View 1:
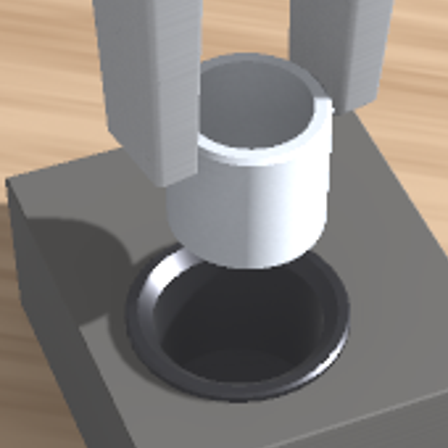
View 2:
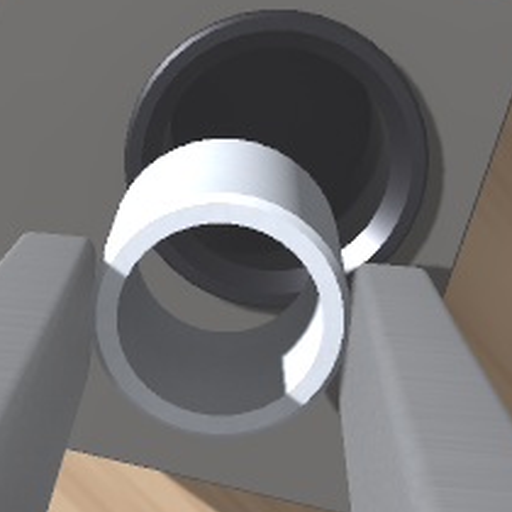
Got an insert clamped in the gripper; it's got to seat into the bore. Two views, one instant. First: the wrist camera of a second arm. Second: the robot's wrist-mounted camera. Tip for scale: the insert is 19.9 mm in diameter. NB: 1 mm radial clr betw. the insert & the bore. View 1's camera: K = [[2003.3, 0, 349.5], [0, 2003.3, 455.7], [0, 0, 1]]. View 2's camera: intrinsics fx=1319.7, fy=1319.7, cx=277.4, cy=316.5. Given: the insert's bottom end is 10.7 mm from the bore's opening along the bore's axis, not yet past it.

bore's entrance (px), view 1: (238, 308)
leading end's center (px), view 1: (246, 211)
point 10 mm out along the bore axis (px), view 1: (238, 254)
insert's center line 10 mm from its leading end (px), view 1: (248, 152)
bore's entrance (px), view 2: (277, 167)
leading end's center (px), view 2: (225, 249)
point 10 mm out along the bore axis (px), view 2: (281, 195)
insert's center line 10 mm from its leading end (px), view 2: (222, 287)
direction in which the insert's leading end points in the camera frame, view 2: [-0.01, -0.36, 0.93]
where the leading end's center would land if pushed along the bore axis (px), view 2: (225, 215)
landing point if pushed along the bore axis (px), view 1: (246, 270)

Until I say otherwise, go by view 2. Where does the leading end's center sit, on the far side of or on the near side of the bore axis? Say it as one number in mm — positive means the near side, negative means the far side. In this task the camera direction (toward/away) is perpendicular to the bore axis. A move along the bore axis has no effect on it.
-4.4

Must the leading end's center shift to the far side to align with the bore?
no

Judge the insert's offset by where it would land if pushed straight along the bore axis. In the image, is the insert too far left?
Yes

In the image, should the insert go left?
No
